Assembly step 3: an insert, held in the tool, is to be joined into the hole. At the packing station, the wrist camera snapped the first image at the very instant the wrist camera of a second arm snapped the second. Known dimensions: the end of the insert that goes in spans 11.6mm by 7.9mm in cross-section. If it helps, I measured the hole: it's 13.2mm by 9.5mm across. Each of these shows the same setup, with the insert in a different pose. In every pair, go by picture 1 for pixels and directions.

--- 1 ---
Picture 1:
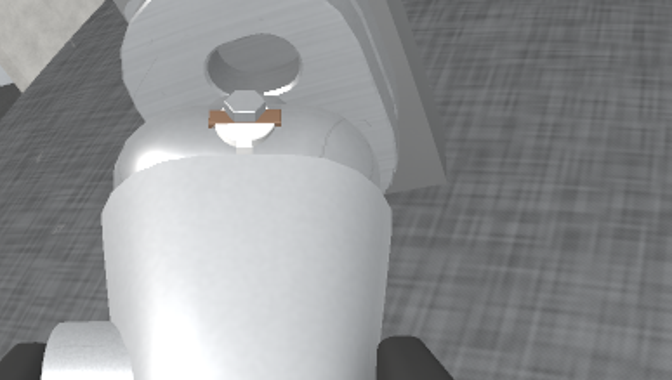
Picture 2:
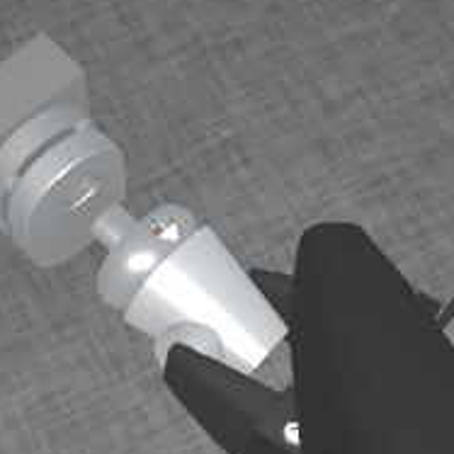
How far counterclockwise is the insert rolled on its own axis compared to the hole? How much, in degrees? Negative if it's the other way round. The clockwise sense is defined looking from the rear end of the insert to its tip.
-24
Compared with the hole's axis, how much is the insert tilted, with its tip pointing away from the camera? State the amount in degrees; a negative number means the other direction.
-2
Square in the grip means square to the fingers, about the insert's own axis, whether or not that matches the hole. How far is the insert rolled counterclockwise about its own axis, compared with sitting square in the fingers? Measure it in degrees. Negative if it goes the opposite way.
0
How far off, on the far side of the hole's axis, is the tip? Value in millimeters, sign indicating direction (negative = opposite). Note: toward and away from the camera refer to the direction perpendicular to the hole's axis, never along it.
2

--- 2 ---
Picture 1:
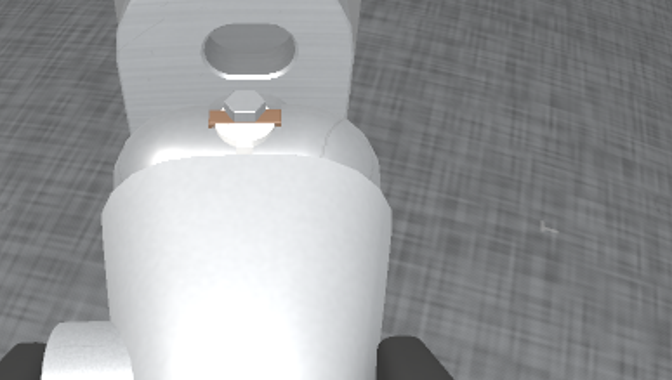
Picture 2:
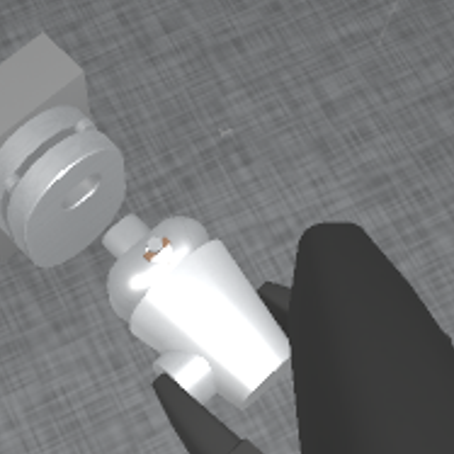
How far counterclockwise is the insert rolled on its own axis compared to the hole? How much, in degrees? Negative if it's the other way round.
0
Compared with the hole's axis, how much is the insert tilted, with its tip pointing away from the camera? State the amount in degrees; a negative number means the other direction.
0
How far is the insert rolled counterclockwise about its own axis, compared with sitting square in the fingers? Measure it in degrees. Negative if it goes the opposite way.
0
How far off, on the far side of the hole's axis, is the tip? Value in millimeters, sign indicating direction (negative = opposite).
0

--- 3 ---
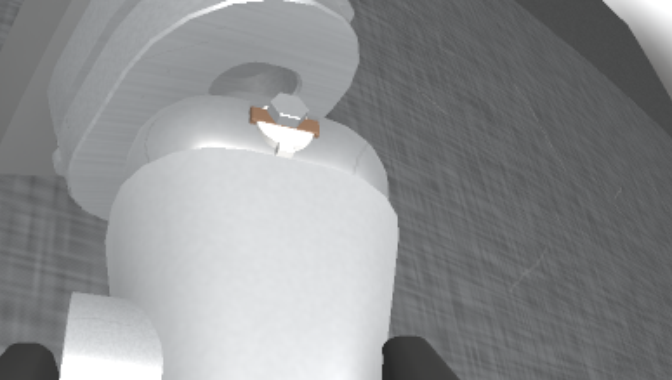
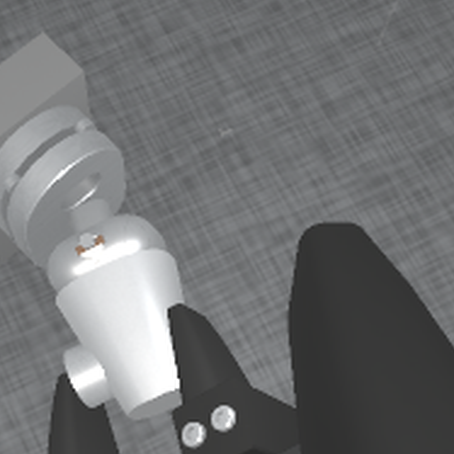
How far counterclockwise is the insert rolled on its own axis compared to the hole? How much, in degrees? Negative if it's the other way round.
17
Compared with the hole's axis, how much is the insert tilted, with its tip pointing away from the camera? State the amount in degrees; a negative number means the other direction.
16
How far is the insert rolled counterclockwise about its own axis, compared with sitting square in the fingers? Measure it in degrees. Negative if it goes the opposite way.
-17
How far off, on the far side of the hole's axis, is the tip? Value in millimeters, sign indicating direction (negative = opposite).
-1

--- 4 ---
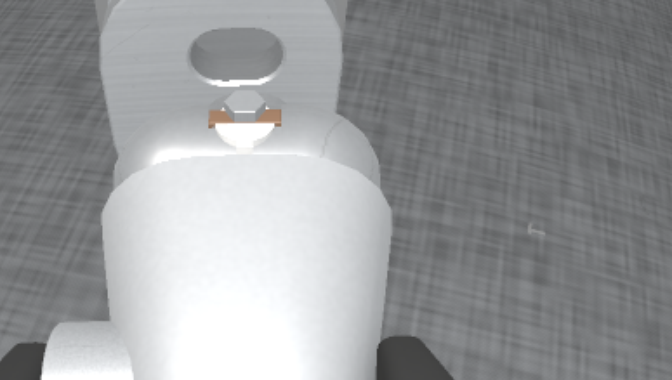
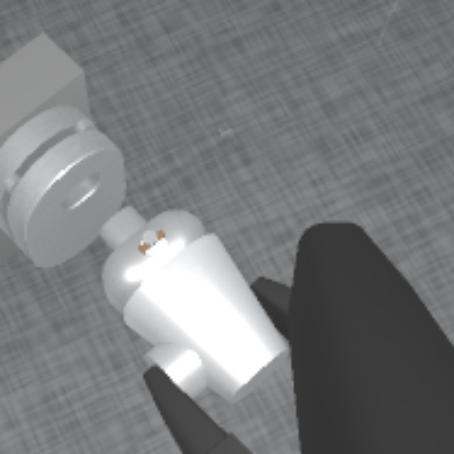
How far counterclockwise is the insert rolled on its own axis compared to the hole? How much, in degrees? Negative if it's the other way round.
1
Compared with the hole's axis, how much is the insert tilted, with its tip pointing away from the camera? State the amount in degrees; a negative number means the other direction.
0
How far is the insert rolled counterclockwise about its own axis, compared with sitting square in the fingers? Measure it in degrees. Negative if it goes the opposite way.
0
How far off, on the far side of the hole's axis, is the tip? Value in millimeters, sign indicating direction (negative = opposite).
1

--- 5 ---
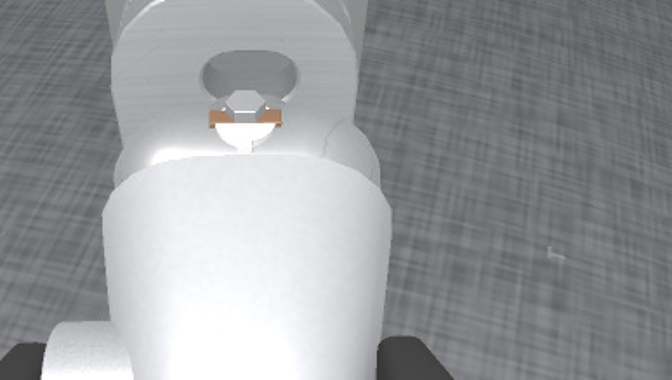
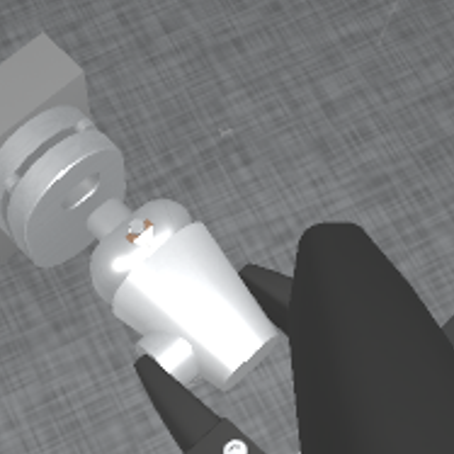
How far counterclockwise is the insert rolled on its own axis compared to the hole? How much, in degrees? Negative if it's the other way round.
0
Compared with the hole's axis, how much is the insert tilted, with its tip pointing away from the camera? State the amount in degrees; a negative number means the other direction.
0
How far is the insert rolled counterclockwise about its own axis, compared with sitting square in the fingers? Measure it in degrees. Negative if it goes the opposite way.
0
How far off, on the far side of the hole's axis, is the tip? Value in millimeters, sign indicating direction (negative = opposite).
0
